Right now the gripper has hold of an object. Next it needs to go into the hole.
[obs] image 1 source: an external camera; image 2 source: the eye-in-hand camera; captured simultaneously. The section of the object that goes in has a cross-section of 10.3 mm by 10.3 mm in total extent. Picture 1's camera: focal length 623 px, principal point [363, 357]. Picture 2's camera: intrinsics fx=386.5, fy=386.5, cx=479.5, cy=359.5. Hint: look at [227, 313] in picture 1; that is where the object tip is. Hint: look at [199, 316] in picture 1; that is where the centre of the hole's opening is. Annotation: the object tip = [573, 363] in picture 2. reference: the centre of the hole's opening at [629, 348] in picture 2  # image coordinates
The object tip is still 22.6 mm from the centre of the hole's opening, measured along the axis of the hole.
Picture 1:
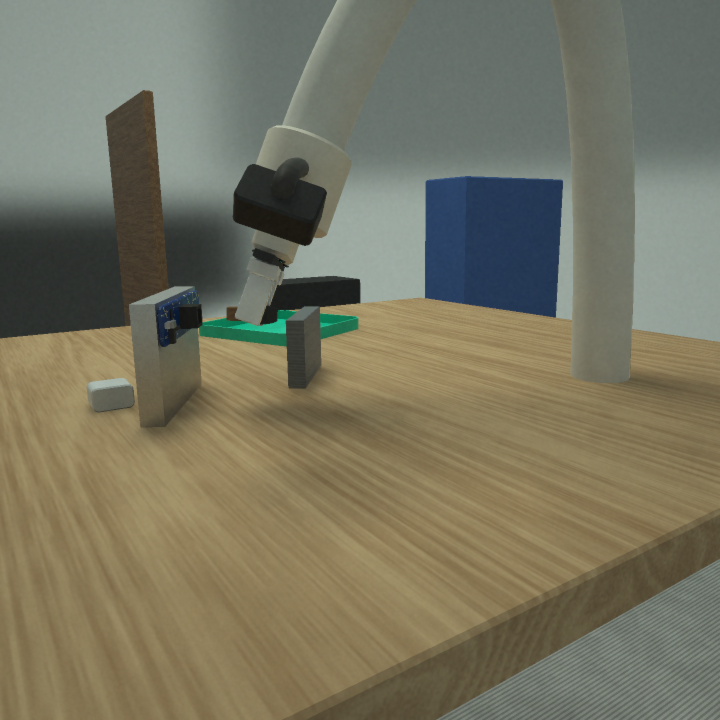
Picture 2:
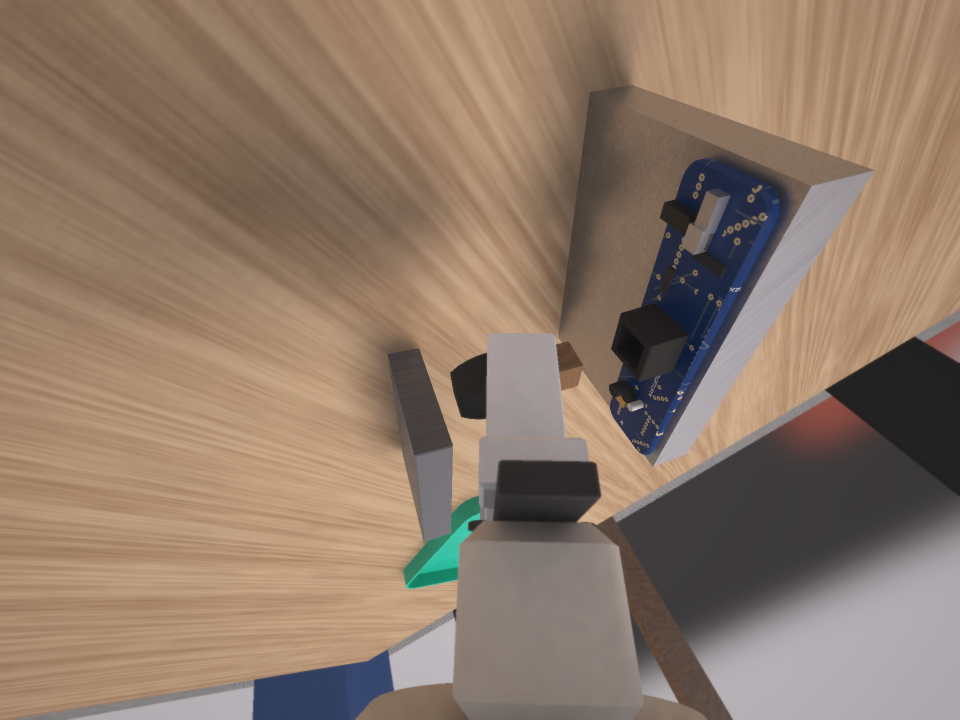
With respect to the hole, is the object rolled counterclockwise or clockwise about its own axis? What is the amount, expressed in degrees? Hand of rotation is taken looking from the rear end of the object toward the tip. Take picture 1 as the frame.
3° clockwise
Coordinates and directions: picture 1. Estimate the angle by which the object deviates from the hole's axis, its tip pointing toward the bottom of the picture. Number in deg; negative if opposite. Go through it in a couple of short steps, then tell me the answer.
Tip at [227, 313]
30 mm back along its center line: [266, 314]
If it were straight, that would be at [266, 312]
The difference has a component of 2.1 px toward the bottom of the picture
At about 1.28 px/mm, that's 2.1 / 1.28 = 1.6 mm
Its rear end leans asin(1.6 / 30) = 3° that way, so its tip points toward the top of the picture
Answer: -3
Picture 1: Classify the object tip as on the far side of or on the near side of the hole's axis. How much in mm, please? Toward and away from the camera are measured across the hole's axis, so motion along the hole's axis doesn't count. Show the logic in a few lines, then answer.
Picture 1: tip at [227, 313], hole at [199, 316]
Picture 2: tip at [573, 363], hole at [629, 348]
Let g be the gap along the axis, d the offset away from picture 1's camera, and s the offset downward in picture 1
s ≈ -1.7 mm
In picture 1 it looks 21.1 mm out along the axis: 0.98 g + 0.22 d = 21.1
In picture 2 it looks -0.5 mm across the axis (down is positive): 0.48 d - 0.88 s = -0.5
Solving: g = 22.5 mm, d = -4.2 mm
Answer: 4.2 mm to the near side
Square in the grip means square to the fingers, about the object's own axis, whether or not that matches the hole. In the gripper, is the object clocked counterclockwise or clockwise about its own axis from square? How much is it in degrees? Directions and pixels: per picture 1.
7° counterclockwise
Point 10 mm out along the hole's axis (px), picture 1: [212, 315]
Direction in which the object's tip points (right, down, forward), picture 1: [-1.00, -0.03, -0.05]
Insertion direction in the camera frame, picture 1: [-1.00, 0.02, -0.03]
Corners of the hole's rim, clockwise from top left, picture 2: [622, 324], [644, 347], [635, 371], [615, 348]
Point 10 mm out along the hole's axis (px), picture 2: [602, 356]
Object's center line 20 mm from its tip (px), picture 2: [513, 379]
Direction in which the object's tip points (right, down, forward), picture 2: [0.96, -0.24, 0.15]
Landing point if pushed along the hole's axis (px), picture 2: [635, 344]
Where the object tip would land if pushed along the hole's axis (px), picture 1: [198, 313]
